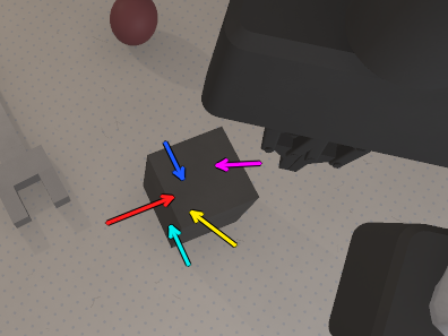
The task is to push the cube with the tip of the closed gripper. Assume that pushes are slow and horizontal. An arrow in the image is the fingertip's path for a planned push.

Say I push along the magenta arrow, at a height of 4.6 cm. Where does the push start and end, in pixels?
From (259, 163) to (217, 165)

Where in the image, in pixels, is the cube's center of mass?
(195, 190)

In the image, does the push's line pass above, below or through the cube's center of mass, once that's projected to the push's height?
Above it

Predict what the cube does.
It slides, and turns counterclockwise by about 30° (seen from above).
